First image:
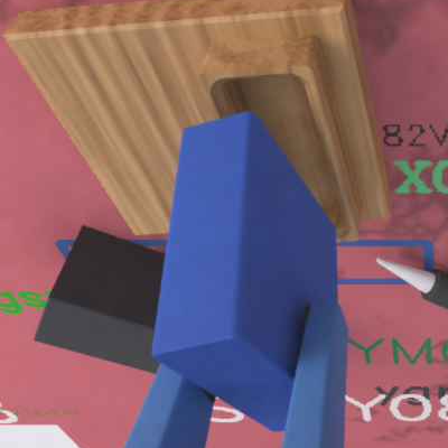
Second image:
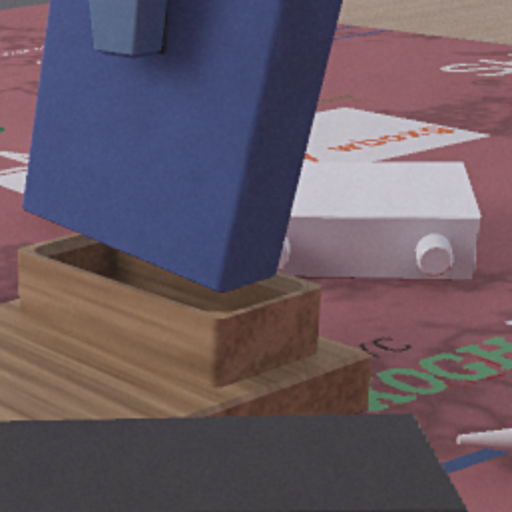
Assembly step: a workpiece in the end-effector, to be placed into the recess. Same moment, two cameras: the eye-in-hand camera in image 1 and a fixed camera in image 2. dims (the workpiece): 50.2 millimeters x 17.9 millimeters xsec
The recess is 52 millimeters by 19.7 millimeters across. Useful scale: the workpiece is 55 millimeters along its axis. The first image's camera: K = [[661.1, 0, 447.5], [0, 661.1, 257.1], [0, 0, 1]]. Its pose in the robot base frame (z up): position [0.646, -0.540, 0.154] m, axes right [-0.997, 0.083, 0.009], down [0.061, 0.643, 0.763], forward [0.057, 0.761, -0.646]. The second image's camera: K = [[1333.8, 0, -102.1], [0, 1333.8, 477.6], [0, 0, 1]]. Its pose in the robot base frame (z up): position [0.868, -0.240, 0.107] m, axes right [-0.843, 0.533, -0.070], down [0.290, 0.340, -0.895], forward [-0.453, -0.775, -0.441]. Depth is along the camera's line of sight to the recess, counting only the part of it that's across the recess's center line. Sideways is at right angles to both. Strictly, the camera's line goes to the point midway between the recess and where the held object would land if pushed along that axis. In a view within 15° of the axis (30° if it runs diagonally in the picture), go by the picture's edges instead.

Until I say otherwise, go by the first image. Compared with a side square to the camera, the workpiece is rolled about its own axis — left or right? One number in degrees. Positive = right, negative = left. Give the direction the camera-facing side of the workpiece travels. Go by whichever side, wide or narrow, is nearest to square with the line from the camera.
-28

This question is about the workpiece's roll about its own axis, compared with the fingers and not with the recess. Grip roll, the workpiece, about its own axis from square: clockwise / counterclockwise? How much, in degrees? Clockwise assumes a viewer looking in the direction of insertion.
counterclockwise, 9°

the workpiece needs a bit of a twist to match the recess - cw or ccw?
cw

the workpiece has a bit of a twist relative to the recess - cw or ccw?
ccw

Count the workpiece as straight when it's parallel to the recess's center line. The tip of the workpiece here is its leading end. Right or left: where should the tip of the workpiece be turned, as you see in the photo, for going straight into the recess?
right

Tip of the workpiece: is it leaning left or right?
Left.

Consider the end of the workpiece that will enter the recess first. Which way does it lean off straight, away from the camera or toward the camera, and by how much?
Toward the camera, 5°

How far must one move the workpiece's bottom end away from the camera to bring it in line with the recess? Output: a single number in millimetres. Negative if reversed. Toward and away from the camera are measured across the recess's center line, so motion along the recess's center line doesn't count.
-2

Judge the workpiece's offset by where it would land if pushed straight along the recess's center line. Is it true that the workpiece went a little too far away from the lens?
Yes

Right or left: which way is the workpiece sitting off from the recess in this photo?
left

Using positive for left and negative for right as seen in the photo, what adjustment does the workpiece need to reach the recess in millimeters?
-4 mm
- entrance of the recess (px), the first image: (288, 168)
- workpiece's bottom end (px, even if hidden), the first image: (268, 185)
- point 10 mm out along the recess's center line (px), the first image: (282, 195)
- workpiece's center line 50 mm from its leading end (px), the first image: (260, 369)
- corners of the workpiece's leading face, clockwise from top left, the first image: (181, 129), (252, 110), (336, 230), (280, 243)
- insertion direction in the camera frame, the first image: [-0.01, -0.76, 0.65]
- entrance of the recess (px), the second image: (160, 266)
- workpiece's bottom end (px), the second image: (143, 240)
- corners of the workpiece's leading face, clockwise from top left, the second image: (20, 208), (77, 195), (277, 275), (221, 293)
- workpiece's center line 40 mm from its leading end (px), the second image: (183, 25)
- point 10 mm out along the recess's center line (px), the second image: (161, 216)
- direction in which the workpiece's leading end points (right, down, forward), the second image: [-0.08, 0.86, 0.51]
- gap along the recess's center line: 6 mm
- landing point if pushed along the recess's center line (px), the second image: (143, 271)
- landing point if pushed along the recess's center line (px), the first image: (272, 169)
